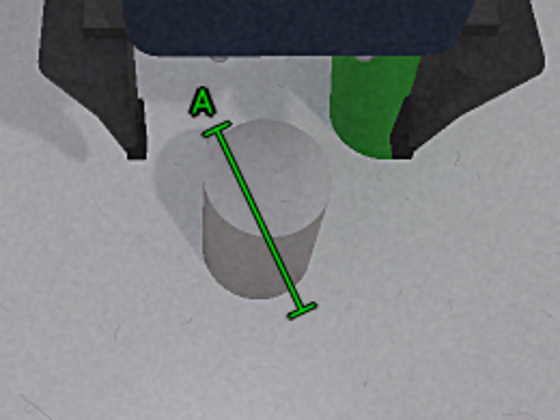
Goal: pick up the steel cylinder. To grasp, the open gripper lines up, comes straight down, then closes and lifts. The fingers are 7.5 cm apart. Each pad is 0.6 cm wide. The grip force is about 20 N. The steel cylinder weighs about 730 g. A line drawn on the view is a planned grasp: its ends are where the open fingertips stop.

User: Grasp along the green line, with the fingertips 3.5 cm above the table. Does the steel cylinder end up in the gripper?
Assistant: Yes.
